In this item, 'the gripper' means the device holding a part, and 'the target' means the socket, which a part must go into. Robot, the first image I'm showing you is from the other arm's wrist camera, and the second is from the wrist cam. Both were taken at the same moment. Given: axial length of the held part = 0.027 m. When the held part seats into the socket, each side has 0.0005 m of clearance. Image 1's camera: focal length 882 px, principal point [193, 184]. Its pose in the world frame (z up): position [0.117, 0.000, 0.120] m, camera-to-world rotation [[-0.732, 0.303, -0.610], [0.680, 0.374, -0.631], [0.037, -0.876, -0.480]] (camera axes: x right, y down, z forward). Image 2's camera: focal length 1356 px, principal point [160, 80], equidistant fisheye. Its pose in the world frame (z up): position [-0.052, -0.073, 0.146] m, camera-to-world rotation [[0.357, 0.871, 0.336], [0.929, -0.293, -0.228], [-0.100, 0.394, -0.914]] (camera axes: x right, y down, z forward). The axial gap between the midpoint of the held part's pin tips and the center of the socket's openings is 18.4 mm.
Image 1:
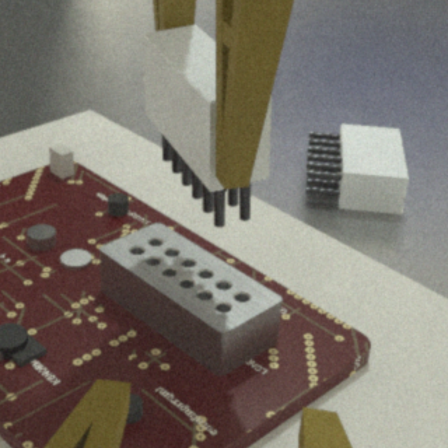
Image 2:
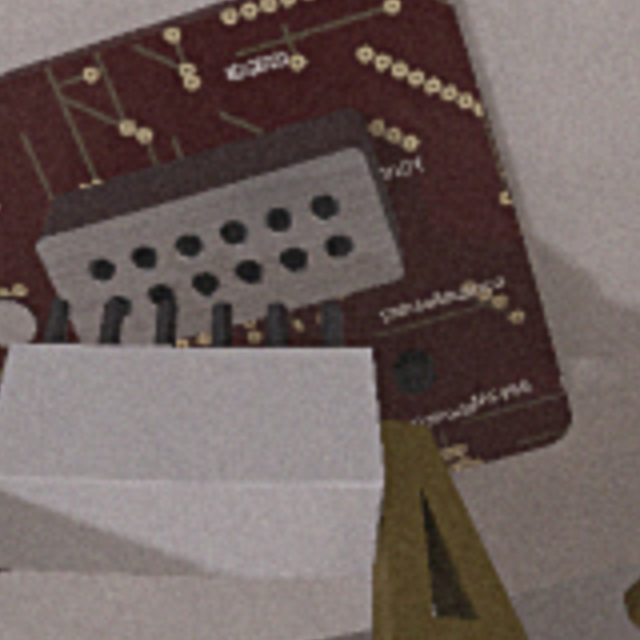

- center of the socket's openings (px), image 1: [187, 272]
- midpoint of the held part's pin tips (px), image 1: [204, 187]
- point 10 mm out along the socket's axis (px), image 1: [189, 230]
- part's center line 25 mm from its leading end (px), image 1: [202, 67]
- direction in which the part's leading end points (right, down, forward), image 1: [0.02, 0.85, 0.53]
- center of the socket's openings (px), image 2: [219, 260]
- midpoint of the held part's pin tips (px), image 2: [195, 330]
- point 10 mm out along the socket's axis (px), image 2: [213, 310]
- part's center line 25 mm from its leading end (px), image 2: [182, 519]
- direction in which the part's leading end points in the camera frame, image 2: [0.06, -0.46, 0.89]
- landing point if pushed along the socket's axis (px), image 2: [209, 234]
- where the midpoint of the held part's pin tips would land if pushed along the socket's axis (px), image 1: [200, 266]
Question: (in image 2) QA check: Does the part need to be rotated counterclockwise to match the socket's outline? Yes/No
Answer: Yes
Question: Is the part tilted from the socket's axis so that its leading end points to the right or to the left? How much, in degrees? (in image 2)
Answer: left, 2.4°
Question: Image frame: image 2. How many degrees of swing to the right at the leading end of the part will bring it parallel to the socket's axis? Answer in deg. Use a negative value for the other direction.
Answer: 2.4
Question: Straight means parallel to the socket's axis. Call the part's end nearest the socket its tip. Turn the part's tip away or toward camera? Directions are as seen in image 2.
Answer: away
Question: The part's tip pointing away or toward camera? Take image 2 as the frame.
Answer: toward
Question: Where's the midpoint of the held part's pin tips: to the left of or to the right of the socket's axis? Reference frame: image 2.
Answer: left
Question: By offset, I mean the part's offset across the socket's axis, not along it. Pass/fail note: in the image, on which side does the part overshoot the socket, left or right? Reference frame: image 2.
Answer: Left
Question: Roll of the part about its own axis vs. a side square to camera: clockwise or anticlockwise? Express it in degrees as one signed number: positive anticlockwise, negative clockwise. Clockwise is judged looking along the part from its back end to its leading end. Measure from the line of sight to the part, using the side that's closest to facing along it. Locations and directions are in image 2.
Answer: 3.8
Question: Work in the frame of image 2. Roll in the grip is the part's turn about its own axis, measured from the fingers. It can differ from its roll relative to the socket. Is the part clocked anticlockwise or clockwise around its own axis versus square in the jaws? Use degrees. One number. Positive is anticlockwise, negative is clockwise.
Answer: 6.4
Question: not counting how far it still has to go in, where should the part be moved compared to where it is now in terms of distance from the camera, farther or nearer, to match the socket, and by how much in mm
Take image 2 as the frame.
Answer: farther, 3 mm
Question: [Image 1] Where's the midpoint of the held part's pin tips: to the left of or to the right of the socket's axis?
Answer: right
